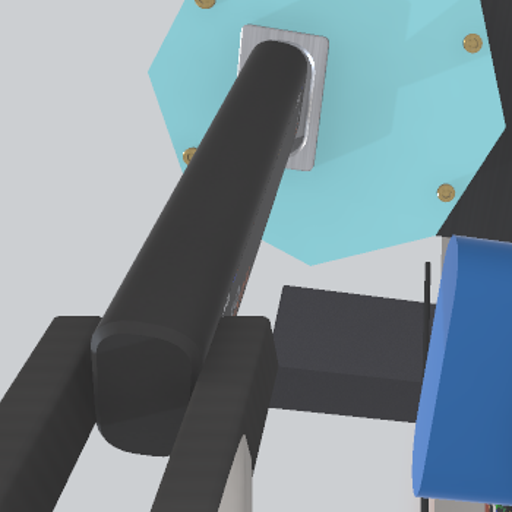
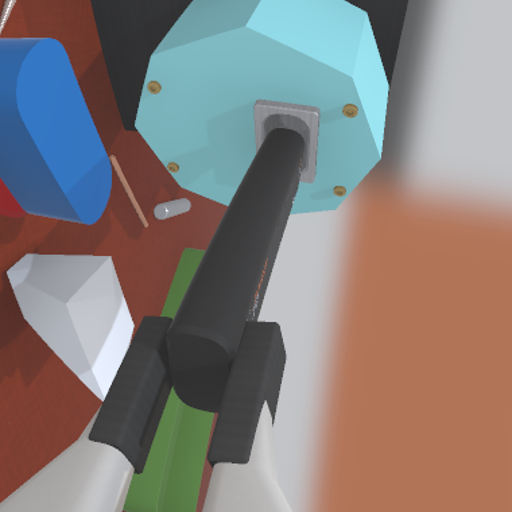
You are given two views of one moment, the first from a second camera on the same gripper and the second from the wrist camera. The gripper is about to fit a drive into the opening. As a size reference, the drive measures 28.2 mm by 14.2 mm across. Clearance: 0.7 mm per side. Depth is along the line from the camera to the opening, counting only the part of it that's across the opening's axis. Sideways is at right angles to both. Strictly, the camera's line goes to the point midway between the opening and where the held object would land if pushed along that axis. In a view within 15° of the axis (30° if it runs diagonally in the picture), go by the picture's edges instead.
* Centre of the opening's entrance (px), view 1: (278,100)
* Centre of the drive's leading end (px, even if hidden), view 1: (276,91)
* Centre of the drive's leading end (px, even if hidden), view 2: (282,163)
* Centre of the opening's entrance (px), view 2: (285,147)
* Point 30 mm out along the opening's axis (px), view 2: (266,212)
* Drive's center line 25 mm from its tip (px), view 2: (267,199)
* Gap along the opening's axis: 5.1 mm
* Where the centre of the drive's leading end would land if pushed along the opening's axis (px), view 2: (285,153)
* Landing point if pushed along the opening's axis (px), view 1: (279,89)

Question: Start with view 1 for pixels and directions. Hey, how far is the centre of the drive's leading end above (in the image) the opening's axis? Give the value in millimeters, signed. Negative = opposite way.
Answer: 3.0

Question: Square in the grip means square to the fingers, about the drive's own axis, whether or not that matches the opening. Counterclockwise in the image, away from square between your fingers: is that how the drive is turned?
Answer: No

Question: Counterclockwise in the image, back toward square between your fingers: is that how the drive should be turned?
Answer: Yes

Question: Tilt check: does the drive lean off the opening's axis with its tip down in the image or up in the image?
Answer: Up

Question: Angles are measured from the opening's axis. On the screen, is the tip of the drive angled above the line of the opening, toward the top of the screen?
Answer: Yes

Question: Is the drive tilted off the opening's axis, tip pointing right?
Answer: Yes

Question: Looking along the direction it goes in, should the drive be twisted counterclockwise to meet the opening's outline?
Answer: Yes.

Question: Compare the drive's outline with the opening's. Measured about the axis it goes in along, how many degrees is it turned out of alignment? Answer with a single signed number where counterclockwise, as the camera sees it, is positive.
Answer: -4 degrees
